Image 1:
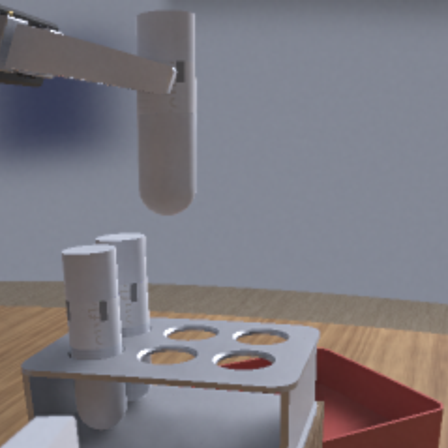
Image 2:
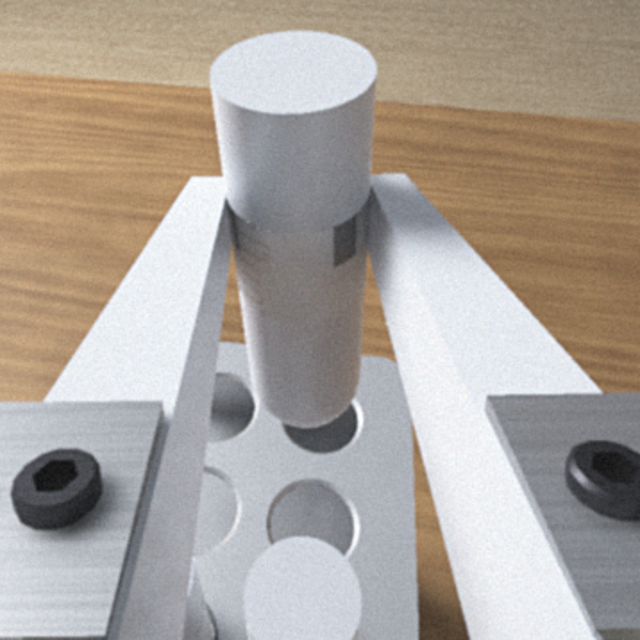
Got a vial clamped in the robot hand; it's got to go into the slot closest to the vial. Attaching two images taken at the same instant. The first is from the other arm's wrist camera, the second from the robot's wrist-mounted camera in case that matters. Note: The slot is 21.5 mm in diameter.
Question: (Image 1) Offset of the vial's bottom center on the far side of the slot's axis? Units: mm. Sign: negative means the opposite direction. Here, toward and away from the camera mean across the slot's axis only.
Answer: 2

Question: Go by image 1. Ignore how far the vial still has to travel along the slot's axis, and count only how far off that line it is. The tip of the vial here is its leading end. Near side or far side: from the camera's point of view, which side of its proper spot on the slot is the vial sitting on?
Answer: Far side

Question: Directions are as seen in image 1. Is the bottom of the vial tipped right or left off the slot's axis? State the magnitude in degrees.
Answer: 0.6° left

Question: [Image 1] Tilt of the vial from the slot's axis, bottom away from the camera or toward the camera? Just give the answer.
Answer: Toward

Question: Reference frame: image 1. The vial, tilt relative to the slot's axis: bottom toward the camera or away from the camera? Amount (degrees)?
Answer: 2.0° toward
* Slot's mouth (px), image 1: [167, 354]
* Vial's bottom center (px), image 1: [167, 215]
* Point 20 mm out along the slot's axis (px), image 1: [165, 303]
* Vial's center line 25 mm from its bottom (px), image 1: [166, 147]
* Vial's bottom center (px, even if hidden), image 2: [306, 400]
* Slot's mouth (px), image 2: [312, 523]
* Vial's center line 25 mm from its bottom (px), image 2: [303, 320]
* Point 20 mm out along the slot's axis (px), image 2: [314, 486]
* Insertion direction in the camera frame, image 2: [0.02, 0.75, 0.66]
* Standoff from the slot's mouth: 53 mm
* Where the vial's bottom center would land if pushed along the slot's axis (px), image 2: [303, 515]
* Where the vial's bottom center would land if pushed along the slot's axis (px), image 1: [173, 352]
